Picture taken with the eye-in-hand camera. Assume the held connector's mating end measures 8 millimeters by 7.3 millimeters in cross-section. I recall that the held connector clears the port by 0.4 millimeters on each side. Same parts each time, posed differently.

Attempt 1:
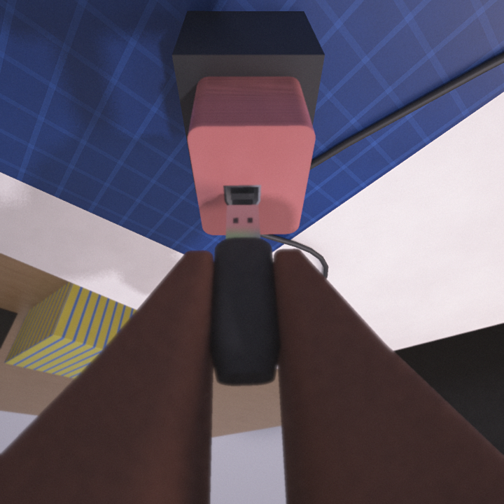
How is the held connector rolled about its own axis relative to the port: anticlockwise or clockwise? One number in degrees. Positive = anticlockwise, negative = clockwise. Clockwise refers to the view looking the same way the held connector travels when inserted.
0
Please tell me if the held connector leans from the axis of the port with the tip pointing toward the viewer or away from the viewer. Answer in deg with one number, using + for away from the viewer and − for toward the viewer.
0
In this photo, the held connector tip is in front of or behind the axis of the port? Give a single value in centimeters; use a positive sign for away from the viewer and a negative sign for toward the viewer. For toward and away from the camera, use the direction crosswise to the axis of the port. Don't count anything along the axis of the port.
0.00
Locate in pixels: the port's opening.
(242, 198)
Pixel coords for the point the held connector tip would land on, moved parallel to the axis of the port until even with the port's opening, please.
(242, 198)
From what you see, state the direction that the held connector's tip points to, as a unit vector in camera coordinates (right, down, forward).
[-0.03, -0.78, 0.62]

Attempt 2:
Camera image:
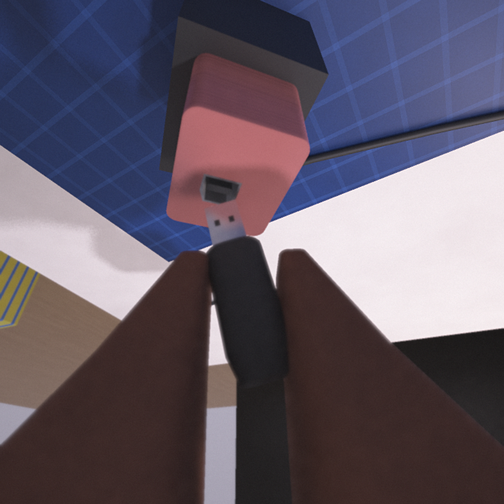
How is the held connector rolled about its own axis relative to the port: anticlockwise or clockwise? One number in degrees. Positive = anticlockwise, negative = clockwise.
28
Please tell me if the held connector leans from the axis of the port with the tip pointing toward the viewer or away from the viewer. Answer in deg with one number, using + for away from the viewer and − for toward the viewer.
-2
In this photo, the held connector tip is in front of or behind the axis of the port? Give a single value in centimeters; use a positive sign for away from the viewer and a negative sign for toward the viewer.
0.16
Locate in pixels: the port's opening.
(219, 191)
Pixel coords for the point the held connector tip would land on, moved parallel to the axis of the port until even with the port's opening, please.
(223, 196)
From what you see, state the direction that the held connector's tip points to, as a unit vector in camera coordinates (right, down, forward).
[-0.25, -0.82, 0.52]

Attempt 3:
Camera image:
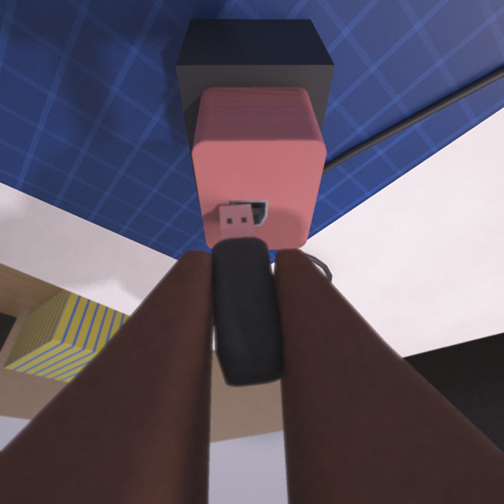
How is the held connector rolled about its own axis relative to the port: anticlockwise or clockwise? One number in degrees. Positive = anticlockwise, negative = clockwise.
0
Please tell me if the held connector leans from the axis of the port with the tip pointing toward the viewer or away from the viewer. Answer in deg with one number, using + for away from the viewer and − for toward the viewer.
-1
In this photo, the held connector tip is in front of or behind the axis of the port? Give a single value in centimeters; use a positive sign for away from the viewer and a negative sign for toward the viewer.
-0.02
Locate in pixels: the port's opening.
(248, 213)
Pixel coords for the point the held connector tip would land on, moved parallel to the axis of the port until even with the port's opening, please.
(235, 213)
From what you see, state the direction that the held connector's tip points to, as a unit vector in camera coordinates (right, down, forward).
[-0.12, -0.78, 0.61]

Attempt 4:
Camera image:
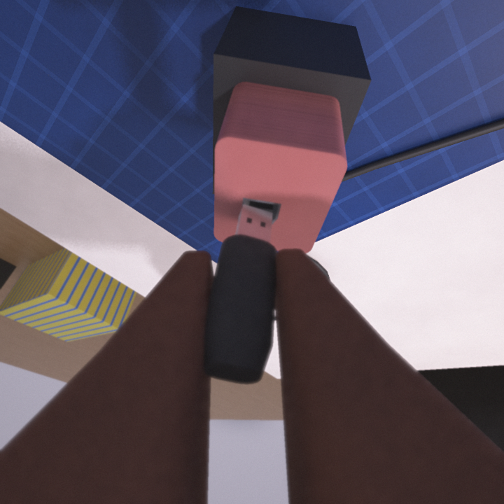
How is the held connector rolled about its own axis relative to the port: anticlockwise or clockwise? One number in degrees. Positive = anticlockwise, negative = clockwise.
-10
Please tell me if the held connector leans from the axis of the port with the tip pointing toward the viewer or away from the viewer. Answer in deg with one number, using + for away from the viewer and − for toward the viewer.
6
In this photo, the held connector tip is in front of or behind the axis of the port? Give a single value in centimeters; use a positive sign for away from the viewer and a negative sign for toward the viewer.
0.07
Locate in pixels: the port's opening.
(260, 213)
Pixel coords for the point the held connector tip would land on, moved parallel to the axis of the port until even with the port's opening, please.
(254, 214)
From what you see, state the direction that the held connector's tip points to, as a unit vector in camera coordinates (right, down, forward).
[0.10, -0.72, 0.68]

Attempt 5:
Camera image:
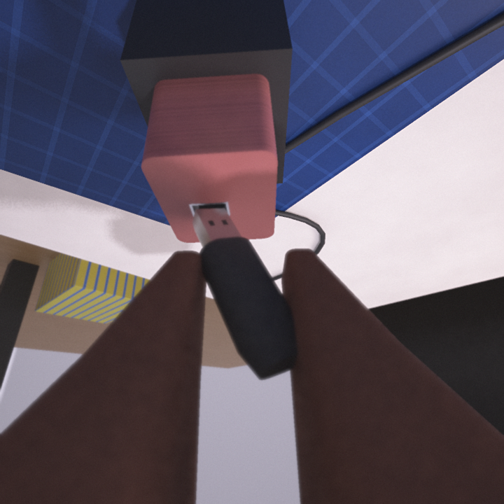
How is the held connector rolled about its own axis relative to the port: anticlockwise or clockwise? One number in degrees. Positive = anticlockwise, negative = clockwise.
-24
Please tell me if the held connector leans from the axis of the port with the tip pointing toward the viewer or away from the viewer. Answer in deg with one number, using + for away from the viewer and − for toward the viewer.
14
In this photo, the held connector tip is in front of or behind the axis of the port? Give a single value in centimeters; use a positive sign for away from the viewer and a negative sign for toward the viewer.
-0.12
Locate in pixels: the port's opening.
(211, 213)
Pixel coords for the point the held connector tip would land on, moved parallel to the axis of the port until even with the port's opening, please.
(207, 210)
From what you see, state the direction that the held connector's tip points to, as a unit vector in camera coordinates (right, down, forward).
[-0.42, -0.70, 0.57]

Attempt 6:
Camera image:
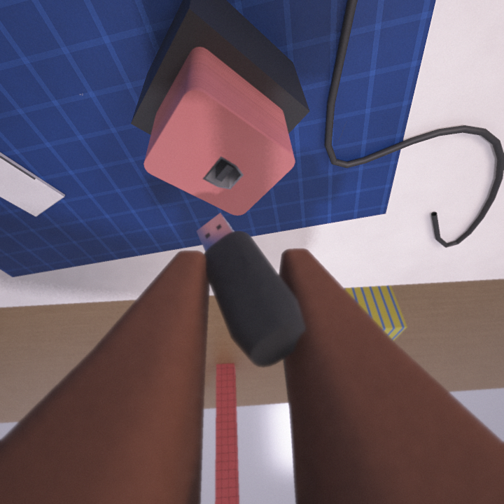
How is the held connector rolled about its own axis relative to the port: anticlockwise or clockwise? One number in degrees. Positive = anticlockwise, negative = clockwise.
-24
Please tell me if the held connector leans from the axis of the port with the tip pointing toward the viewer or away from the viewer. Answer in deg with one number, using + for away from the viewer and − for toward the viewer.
21
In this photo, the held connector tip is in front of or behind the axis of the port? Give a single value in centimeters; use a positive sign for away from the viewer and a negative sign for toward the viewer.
0.38
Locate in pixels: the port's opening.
(224, 175)
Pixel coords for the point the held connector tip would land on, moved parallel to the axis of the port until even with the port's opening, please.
(216, 184)
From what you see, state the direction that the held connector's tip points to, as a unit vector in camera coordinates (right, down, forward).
[-0.34, -0.51, 0.79]

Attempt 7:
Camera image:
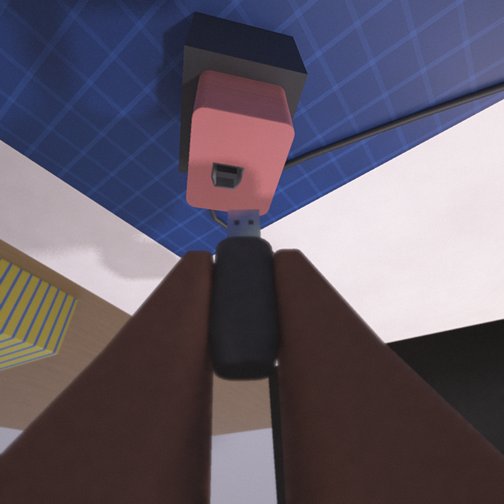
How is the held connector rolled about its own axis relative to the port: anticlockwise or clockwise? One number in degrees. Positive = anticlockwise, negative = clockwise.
12
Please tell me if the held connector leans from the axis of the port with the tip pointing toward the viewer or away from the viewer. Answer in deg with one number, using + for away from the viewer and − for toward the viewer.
6
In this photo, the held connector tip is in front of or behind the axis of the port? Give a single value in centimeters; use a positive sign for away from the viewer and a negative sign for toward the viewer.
-0.34
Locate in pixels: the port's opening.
(226, 176)
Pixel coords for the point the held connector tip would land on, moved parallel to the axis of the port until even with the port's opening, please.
(242, 168)
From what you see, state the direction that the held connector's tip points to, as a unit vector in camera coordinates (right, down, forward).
[-0.02, -0.69, 0.72]

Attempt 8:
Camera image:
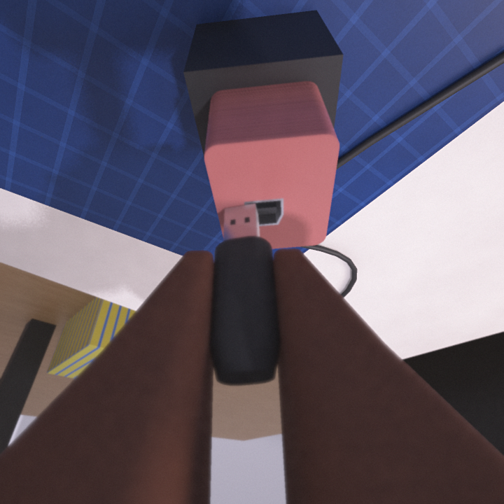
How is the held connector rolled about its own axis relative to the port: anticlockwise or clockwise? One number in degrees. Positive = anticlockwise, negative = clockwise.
6
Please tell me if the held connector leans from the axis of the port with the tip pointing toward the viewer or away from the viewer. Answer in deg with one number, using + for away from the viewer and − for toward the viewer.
1
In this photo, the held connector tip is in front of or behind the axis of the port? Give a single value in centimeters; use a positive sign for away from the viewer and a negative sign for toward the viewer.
0.02
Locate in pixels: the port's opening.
(264, 213)
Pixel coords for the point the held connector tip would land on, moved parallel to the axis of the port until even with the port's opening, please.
(242, 215)
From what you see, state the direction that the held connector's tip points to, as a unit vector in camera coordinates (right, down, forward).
[-0.03, -0.77, 0.64]
